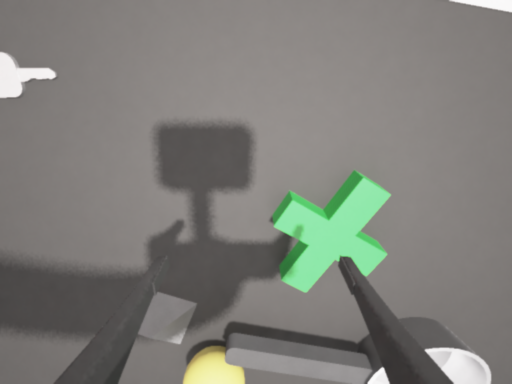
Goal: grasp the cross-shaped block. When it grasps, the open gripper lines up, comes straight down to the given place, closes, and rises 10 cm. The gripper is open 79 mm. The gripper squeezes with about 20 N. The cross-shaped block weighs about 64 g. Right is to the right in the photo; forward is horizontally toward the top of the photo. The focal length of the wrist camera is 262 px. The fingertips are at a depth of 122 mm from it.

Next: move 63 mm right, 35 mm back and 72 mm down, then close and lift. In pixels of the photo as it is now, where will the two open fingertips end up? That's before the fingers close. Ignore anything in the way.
(284, 239) and (386, 239)

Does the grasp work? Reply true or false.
true

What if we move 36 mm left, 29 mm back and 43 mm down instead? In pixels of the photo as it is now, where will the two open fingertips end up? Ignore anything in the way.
(139, 256) and (258, 256)

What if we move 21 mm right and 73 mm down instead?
(228, 197) and (338, 197)
